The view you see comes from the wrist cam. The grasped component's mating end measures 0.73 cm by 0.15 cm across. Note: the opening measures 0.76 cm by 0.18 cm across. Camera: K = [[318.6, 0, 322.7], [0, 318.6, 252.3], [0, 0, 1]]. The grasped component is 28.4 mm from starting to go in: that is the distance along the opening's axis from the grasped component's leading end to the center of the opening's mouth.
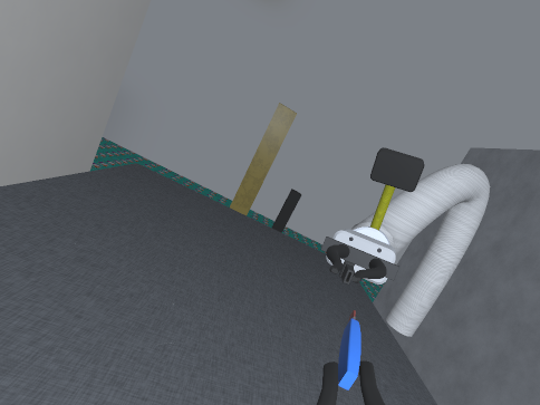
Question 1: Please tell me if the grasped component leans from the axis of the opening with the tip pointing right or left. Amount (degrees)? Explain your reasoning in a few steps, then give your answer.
Tip at (352, 312)
50 mm back along its center line: (349, 356)
If it were straight, that would be at (361, 347)
The difference has a component of 13.4 px left
At about 1.88 px/mm, that's 13.4 / 1.88 = 7.1 mm
Its back end leans asin(7.1 / 50) = 8° that way, so its tip points right
Answer: Right, 8 deg
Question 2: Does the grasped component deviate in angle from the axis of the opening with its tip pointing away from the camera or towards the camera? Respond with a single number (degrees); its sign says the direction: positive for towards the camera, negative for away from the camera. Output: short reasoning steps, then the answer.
Tip at (352, 312)
50 mm back along its center line: (349, 356)
If it were straight, that would be at (361, 347)
The difference has a component of 6.4 px away from the camera
At about 1.73 px/mm, that's 6.4 / 1.73 = 3.7 mm
Its back end leans asin(3.7 / 50) = 4° that way, so its tip points towards the camera
Answer: 4
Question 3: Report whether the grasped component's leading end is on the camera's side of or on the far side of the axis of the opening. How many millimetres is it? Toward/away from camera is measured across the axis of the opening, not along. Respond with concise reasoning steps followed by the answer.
Tip at (352, 312), opening at (348, 277)
Gap along the axis ≈ 28.4 mm
Pushed straight in, it lands at (349, 298)
Its miss has a component of 21.0 px away from the camera
Scale that way ≈ 1.25 px/mm
Offset = 21.0 / 1.25 = 16.8 mm
Answer: Far side, 16.8 mm
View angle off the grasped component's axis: 28 deg
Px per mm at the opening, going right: 1.3
